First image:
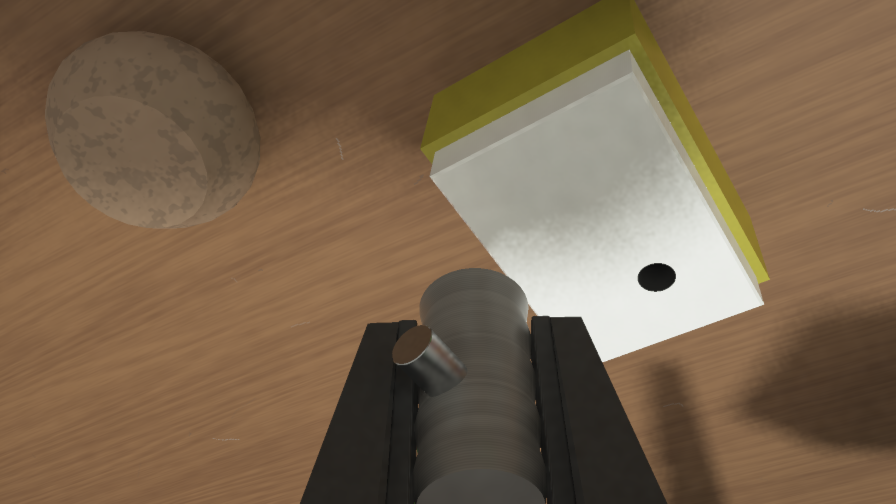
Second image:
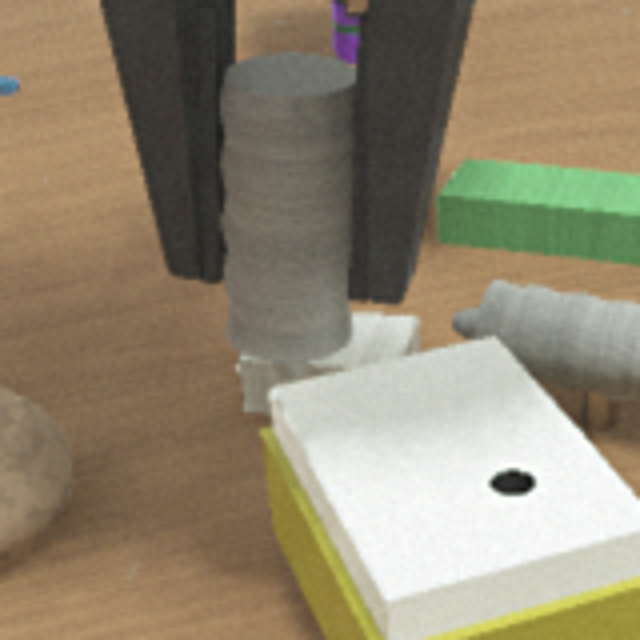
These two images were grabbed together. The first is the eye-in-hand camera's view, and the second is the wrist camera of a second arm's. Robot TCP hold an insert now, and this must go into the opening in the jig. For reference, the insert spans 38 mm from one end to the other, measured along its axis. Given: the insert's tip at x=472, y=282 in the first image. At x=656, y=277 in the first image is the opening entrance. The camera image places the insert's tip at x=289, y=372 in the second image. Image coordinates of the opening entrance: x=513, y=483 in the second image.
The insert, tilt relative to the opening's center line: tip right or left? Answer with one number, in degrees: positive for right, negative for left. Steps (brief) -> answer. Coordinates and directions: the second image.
Tip at x=289, y=372
30 mm back along its center line: x=290, y=144
If it were straight, that would be at x=262, y=142
The difference has a component of 28.1 px right
At about 9.08 px/mm, that's 28.1 / 9.08 = 3.1 mm
Its rear end leans asin(3.1 / 30) = 6° that way, so its tip points left
Final answer: -6

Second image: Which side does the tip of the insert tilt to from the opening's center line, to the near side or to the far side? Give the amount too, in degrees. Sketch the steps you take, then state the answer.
If it were straight, the insert would be seen about 59° from end-on
It's seen about 57° from end-on
Its rear end leans 59 - 57 = 2° to the near side, so its tip points to the far side
Final answer: 2° to the far side

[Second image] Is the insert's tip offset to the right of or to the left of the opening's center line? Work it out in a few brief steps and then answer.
Tip at x=289, y=372, opening at x=513, y=483
Gap along the axis ≈ 9.8 mm
Pushed straight in, it lands at x=297, y=438
Its miss has a component of 212.9 px left
Scale that way ≈ 8.21 px/mm
Offset = 212.9 / 8.21 = 25.9 mm
Final answer: Left

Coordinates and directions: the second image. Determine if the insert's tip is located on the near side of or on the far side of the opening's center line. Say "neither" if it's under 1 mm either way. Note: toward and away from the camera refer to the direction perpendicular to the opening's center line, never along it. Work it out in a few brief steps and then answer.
The second image: tip at x=289, y=372, opening at x=513, y=483
The first image: tip at x=472, y=282, opening at x=656, y=277
Let g be the gap along the axis, d the offset away from the second image's camera, and s the offset to the right in the second image
s ≈ -25.9 mm
In the second image it looks 13.7 mm out along the axis: 0.81 g + 0.59 d + 0.06 s = 13.7
In the first image it looks -2.8 mm out along the axis: 0.65 g - 0.76 d - 0.01 s = -2.8
Solving: g = 9.8 mm, d = 12.4 mm
Final answer: Far side

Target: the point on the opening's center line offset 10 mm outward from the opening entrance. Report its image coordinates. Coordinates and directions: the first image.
x=662, y=321

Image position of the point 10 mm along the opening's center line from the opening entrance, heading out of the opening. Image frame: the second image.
x=512, y=412

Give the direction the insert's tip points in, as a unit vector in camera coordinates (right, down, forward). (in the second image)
[-0.05, 0.74, 0.67]

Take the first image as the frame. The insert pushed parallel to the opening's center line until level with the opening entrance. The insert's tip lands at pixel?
x=478, y=241
